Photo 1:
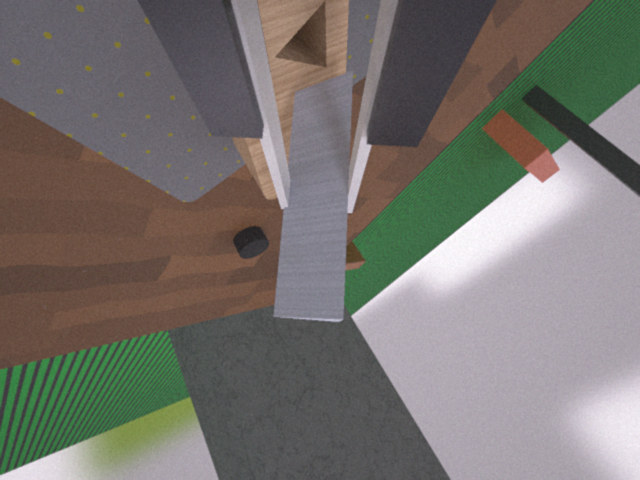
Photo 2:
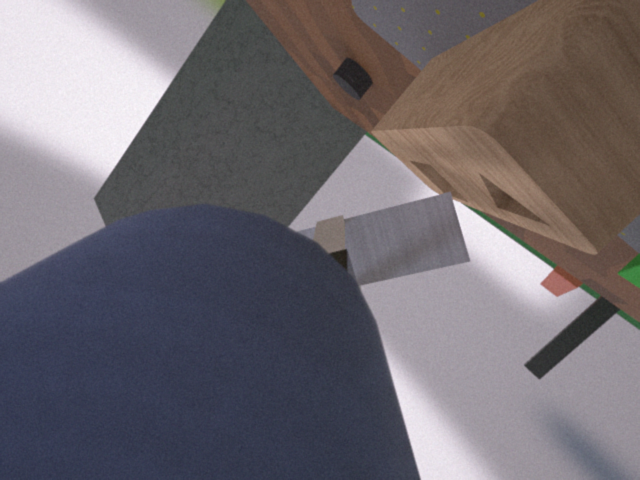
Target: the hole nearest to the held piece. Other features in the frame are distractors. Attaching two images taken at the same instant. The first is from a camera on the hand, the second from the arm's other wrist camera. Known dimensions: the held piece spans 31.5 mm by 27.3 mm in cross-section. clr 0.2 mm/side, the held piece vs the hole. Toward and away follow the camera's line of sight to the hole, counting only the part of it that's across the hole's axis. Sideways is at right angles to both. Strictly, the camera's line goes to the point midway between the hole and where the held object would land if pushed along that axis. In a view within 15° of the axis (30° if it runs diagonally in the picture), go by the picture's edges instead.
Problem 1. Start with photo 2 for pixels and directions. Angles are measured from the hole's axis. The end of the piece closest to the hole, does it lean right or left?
It leans right.
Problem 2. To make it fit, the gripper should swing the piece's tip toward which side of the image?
Left
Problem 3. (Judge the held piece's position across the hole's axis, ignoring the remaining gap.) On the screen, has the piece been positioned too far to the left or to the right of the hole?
It has been positioned too far to the left.
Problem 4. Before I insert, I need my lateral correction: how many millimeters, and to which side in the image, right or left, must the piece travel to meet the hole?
7.5 mm, right
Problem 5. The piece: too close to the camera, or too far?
Too far
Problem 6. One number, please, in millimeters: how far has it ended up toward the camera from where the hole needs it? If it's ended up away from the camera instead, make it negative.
-13.4 mm
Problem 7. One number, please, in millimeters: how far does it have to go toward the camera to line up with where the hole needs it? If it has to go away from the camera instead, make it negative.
+13.4 mm
